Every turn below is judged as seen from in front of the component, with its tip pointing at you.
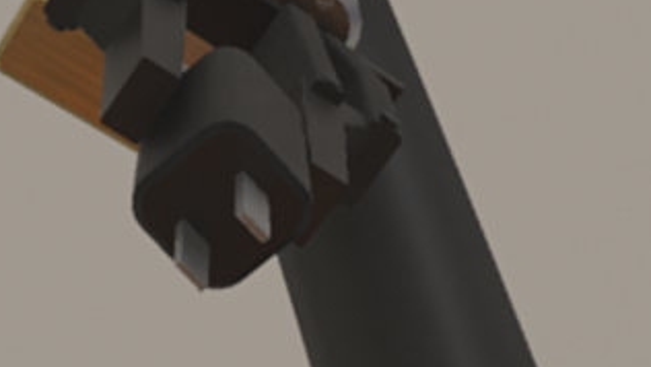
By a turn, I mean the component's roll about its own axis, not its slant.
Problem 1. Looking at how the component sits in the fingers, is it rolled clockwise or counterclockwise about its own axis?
Clockwise
